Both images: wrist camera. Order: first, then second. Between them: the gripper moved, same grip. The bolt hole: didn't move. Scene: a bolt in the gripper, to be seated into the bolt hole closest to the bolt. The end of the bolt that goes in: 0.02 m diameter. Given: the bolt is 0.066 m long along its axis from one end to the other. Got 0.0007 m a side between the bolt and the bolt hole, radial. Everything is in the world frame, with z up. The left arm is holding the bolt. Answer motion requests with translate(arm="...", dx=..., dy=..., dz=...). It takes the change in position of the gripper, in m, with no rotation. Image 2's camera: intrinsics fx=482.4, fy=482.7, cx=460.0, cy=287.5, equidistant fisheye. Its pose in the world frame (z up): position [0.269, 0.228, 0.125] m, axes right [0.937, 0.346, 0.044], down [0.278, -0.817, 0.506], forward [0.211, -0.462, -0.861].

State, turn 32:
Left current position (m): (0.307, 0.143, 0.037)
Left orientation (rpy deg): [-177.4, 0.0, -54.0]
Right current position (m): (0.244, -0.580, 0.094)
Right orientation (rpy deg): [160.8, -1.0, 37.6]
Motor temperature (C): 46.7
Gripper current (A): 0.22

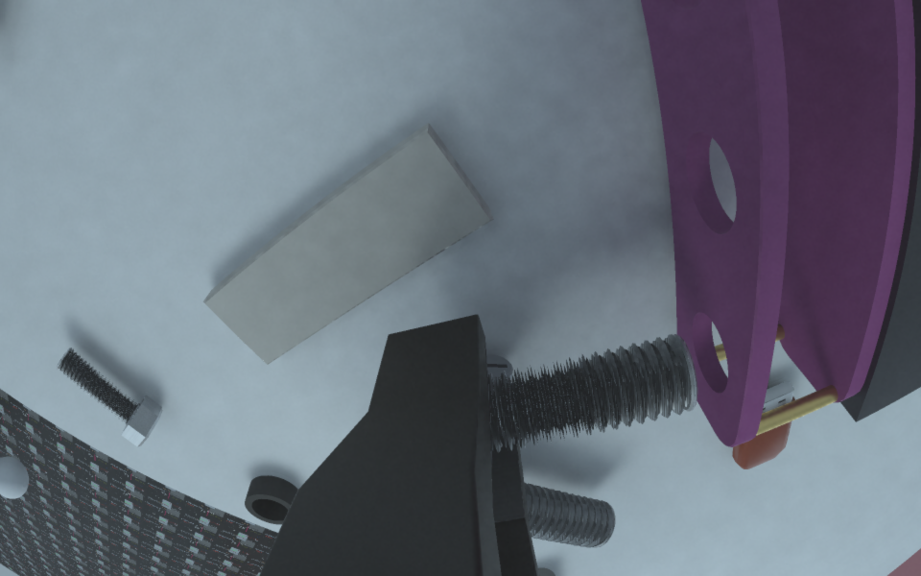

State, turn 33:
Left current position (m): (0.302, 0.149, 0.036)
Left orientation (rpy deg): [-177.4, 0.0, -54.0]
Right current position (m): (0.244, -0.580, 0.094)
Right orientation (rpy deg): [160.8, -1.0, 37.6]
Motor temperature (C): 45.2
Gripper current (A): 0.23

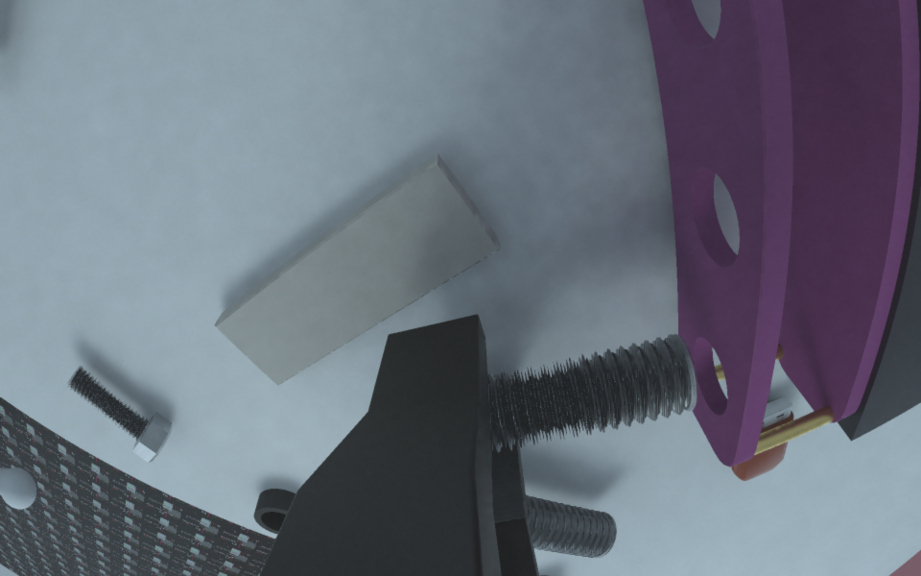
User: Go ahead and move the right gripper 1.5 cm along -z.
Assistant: translate(arm="right", dx=0.000, dy=0.000, dz=-0.015)
